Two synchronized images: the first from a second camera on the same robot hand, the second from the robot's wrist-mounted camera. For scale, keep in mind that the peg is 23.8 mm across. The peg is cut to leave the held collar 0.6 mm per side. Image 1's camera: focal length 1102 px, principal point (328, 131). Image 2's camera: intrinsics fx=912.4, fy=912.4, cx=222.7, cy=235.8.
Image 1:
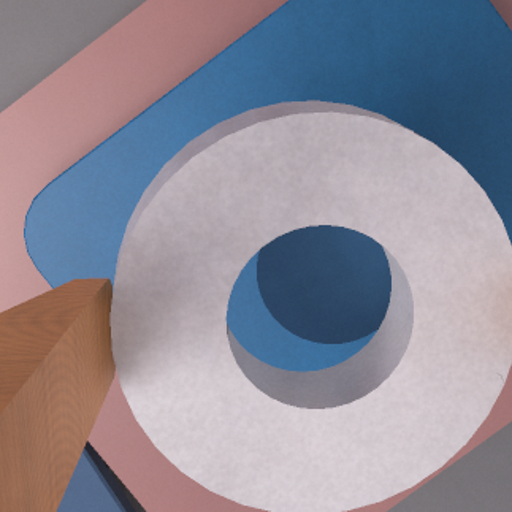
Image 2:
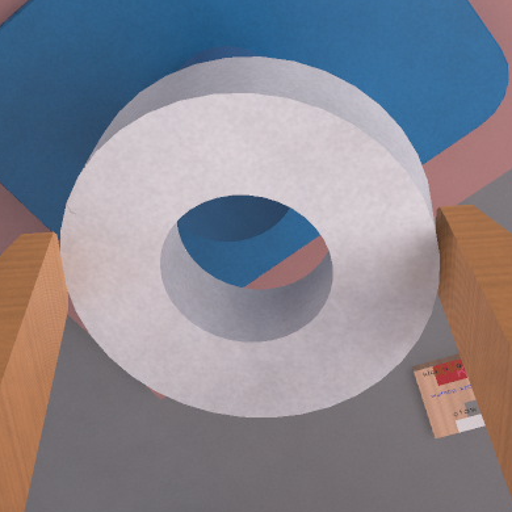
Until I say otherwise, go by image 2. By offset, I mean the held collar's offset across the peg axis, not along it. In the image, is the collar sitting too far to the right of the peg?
Yes

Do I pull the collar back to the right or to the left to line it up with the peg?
left

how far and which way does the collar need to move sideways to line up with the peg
4.1 mm left

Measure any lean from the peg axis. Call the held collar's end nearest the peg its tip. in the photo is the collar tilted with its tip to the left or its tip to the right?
right

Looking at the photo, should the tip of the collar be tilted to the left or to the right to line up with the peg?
To the left.

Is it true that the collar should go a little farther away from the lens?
No

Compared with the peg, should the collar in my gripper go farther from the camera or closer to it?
It should go closer to the camera.

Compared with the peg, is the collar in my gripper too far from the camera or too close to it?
It's too far from the camera.
